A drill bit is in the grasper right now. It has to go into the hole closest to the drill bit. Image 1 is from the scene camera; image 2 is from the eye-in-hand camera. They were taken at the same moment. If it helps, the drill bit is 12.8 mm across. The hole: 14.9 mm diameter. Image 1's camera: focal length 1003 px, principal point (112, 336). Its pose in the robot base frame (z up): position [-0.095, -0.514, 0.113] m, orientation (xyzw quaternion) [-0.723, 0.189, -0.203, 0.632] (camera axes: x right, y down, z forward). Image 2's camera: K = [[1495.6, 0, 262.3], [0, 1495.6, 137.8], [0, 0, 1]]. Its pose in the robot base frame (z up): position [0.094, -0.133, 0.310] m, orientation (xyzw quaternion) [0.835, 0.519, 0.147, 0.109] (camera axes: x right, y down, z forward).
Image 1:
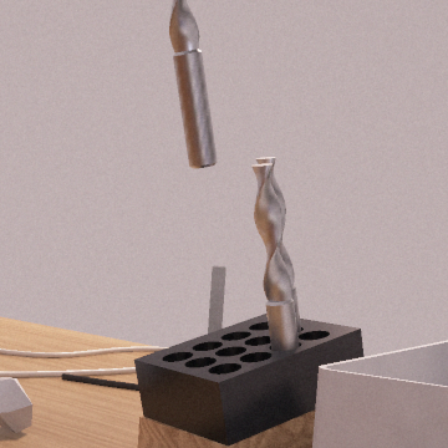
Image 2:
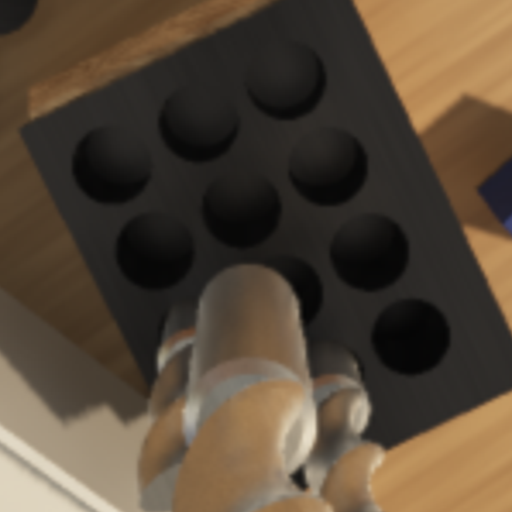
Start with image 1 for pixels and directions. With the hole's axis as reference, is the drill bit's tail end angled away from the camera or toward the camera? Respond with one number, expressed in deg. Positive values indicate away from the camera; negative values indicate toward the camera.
0
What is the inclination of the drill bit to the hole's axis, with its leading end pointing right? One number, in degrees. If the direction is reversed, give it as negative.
0
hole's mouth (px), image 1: (230, 351)
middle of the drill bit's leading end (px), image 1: (203, 166)
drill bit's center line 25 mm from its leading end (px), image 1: (195, 110)
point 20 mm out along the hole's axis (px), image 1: (224, 310)
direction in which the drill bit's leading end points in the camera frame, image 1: [0.17, 0.95, 0.26]
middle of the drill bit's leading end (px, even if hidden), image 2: (248, 311)
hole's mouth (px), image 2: (241, 209)
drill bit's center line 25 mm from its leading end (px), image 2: (249, 359)
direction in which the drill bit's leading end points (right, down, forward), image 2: [-0.01, -0.10, 0.99]
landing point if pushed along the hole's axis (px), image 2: (243, 209)
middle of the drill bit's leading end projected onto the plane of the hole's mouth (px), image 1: (230, 351)
